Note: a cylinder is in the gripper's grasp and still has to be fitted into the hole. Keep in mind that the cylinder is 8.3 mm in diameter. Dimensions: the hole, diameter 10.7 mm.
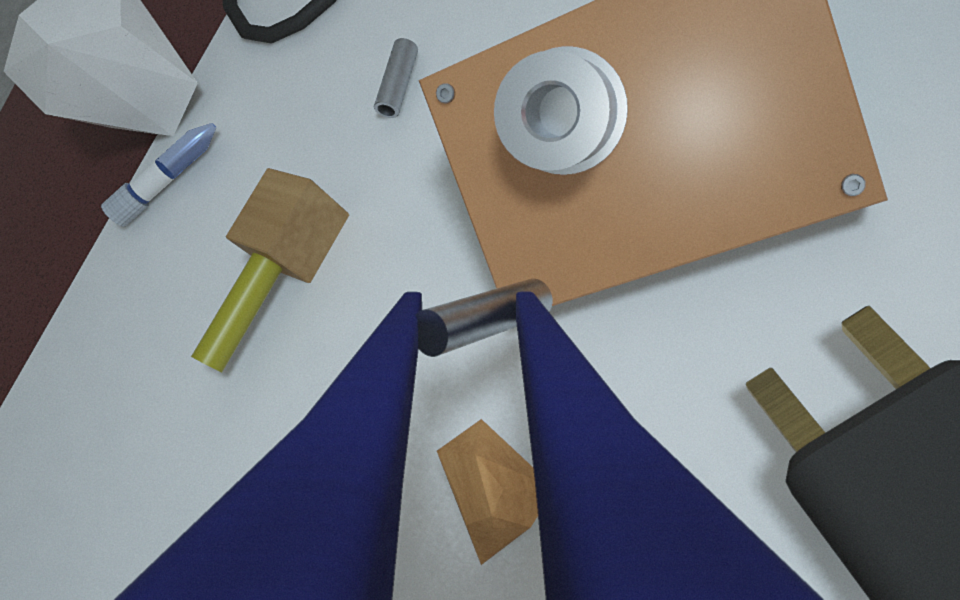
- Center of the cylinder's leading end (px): (535, 298)
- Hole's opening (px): (550, 111)
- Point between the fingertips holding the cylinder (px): (469, 304)
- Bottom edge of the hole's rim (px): (549, 138)
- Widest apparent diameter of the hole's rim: 54 px
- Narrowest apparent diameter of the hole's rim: 51 px
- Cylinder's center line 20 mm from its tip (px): (476, 317)
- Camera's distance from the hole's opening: 16.1 cm
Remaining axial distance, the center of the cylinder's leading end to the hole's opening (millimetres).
Hard to tell when looking along the axis: probably 0 to 13 mm. A look from the side would settle it.
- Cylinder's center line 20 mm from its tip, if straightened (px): (512, 323)
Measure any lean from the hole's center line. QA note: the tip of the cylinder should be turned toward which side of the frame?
Left
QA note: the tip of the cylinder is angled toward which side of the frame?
Right
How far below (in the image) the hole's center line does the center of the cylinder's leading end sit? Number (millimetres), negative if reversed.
37.2
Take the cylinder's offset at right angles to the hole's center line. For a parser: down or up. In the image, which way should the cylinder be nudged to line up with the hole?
up
